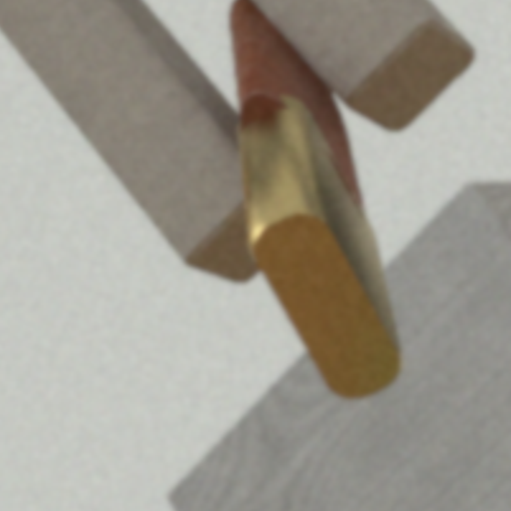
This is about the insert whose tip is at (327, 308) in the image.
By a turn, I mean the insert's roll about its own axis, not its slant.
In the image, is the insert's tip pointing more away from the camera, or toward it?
toward
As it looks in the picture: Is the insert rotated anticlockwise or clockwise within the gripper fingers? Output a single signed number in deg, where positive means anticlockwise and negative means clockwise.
-18
